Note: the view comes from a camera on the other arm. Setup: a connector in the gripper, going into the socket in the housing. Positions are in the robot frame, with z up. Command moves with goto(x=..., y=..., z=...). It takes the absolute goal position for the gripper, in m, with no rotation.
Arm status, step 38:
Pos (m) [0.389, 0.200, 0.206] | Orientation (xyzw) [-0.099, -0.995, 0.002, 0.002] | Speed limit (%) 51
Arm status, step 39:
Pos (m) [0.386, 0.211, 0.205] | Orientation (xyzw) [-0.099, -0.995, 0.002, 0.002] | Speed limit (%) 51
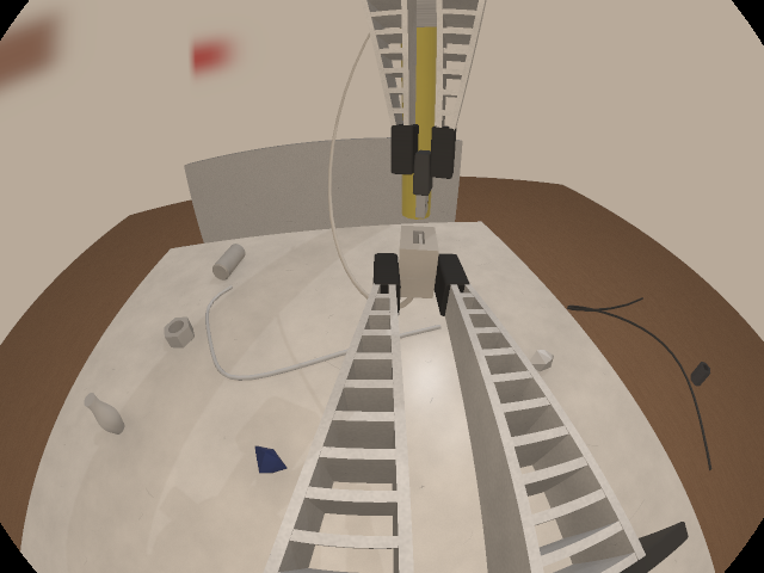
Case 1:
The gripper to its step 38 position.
goto(x=0.389, y=0.200, z=0.206)

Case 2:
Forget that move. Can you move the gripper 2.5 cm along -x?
goto(x=0.361, y=0.211, z=0.205)
